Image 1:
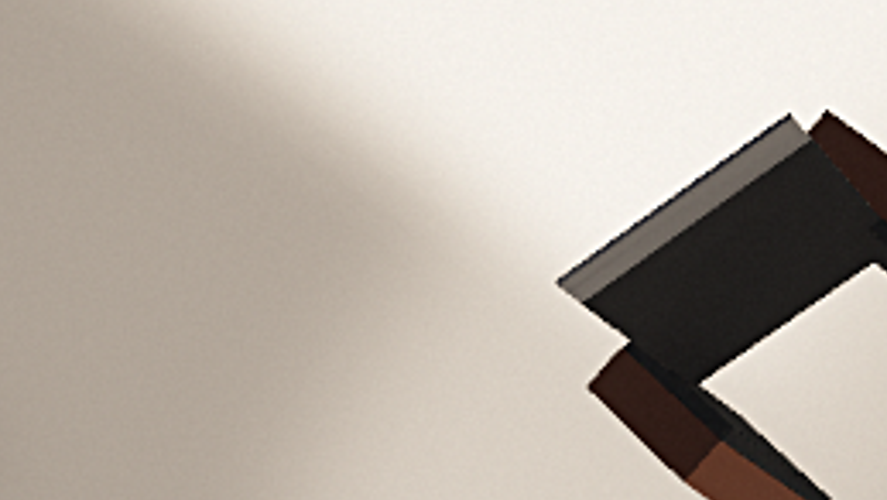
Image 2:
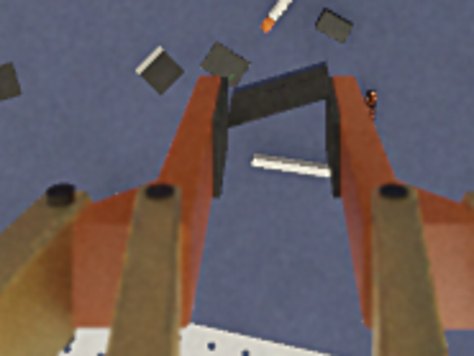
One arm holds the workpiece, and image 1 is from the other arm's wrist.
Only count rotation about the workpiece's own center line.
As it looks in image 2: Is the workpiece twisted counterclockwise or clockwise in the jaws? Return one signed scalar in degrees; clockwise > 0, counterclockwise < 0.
-16.7
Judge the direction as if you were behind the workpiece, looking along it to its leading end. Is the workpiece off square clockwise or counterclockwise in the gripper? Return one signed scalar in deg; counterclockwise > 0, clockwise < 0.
16.7
